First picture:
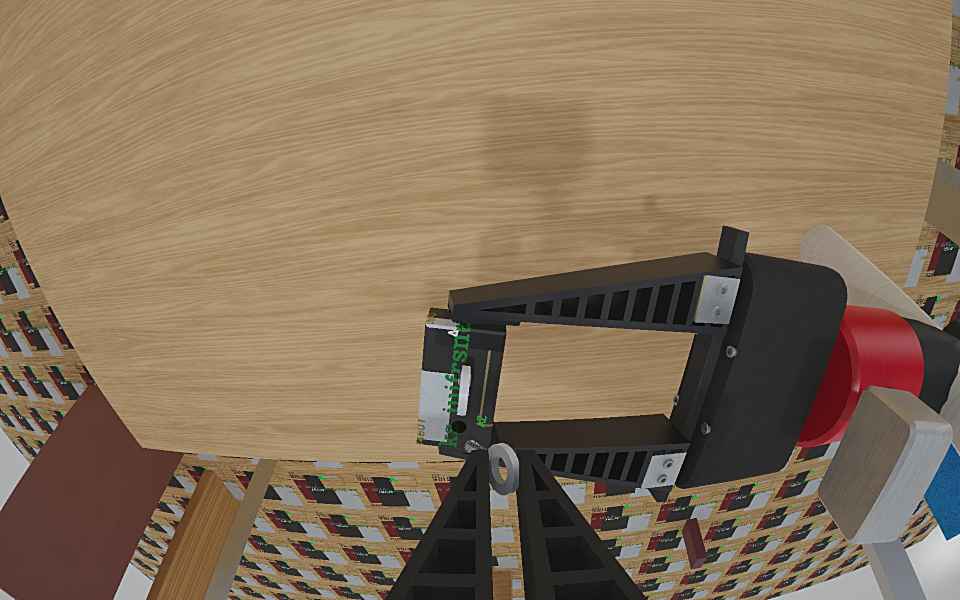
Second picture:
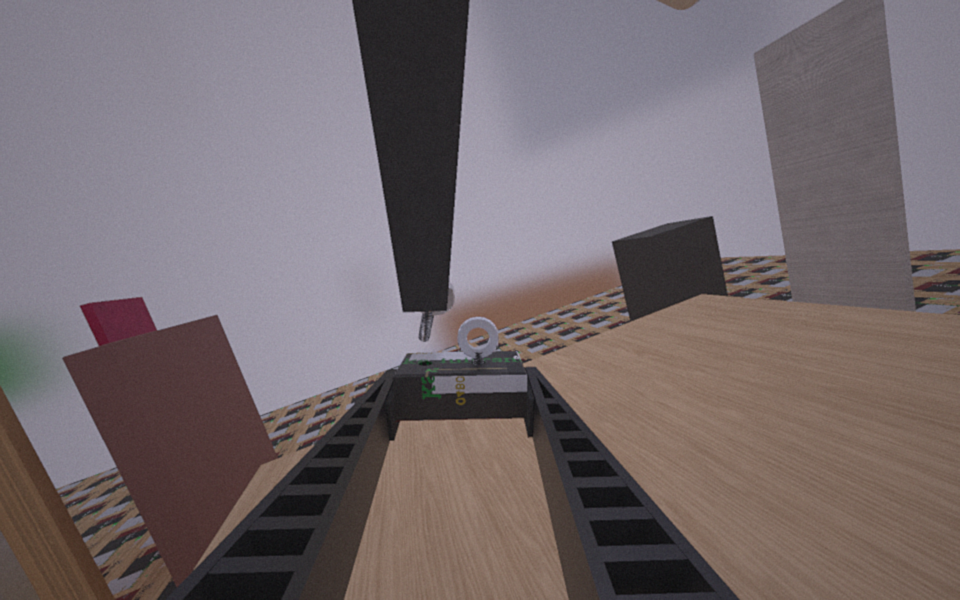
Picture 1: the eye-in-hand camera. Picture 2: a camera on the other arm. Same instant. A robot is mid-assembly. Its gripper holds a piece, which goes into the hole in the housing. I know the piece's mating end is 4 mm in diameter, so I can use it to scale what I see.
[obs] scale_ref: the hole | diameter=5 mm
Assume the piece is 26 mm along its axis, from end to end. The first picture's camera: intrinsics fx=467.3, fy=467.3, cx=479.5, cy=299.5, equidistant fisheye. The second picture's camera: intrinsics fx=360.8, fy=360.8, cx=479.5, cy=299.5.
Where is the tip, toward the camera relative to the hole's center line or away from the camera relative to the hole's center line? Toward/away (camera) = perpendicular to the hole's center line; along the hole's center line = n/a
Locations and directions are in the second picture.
Toward
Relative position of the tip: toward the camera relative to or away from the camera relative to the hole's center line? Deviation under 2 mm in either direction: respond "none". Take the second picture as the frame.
Toward
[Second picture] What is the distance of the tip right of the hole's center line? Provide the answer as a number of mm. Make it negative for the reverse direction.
-0.3
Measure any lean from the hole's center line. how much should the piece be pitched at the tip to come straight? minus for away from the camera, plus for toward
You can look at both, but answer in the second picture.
+31°
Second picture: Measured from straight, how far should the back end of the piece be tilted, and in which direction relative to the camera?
31°, away from the camera
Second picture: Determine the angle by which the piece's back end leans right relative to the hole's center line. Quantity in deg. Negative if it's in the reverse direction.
9
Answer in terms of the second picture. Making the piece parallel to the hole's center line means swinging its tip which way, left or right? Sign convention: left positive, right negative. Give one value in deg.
-9
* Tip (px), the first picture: [470, 445]
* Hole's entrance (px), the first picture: [458, 426]
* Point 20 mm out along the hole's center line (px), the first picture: [456, 464]
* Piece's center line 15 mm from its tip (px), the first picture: [495, 464]
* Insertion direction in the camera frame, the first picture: [0.00, -0.30, 0.95]
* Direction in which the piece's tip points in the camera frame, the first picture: [-0.50, -0.10, 0.86]
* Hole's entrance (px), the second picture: [425, 363]
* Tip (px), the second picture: [423, 337]
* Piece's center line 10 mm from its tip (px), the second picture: [427, 316]
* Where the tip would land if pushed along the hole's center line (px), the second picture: [425, 367]
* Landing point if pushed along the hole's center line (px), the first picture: [470, 427]
